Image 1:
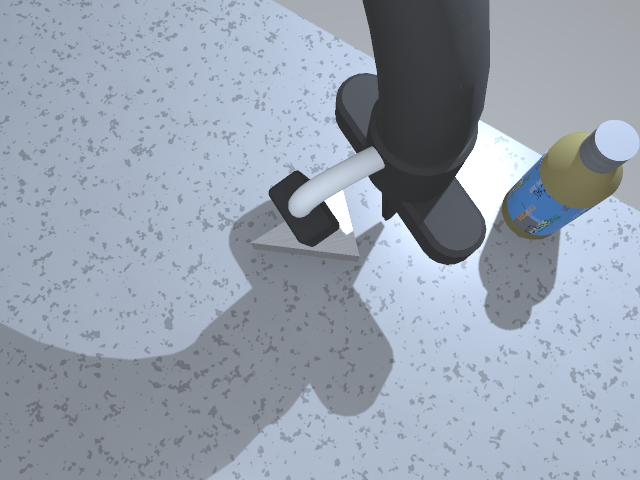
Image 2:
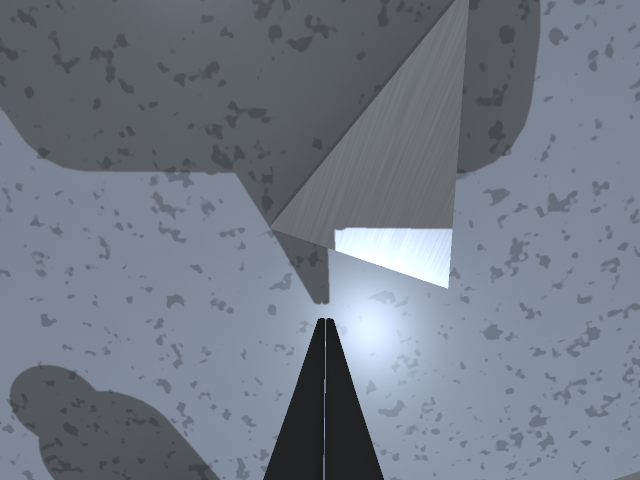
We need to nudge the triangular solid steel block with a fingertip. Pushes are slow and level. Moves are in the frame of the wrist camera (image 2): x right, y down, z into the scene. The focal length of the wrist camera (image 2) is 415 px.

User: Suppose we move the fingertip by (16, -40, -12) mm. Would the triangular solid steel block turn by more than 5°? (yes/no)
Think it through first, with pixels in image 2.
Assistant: The push goes from (325, 324) to (371, 216).
In image 2, it goes mostly up.
The center of mass is at (387, 172).
The push's line passes through the center of mass.
Pushing up, through the center of mass, slides it with almost no turn.
Answer: no

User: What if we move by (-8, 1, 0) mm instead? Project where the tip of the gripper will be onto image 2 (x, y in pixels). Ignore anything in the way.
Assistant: (305, 327)
